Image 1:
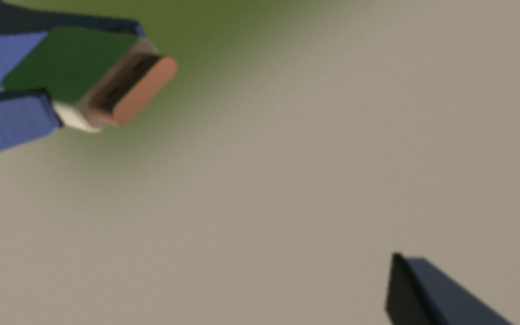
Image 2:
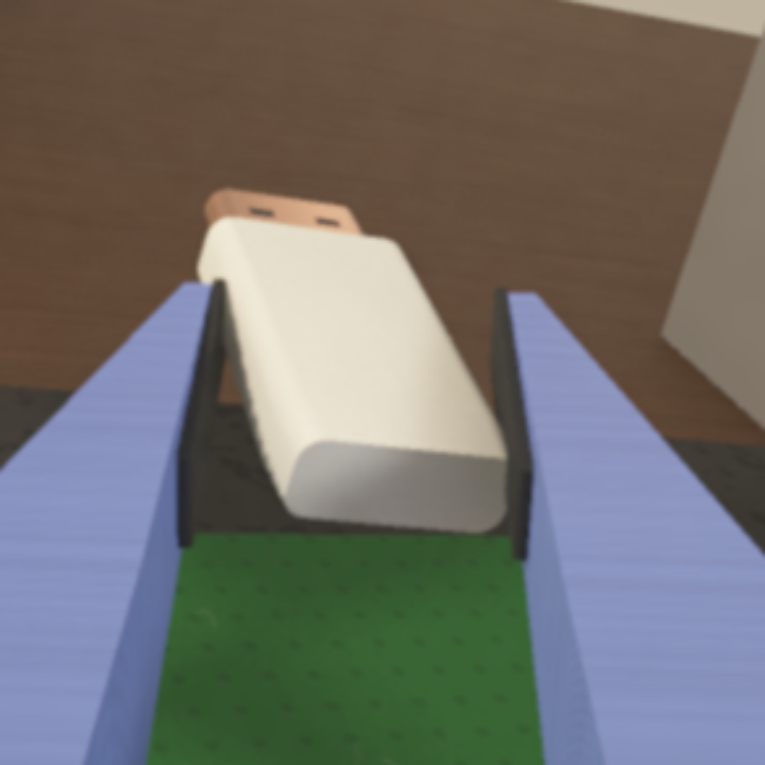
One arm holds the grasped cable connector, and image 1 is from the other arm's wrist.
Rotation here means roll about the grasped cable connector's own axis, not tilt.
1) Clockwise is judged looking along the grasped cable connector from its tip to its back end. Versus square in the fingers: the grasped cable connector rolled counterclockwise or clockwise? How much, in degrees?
counterclockwise, 15 degrees

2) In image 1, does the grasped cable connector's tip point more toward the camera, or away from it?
toward

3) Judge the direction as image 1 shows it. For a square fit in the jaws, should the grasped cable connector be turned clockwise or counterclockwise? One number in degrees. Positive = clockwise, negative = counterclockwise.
15

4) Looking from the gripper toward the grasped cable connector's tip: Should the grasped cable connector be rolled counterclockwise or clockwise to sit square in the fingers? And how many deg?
counterclockwise, 15 degrees

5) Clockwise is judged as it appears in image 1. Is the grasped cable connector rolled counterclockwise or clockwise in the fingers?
counterclockwise
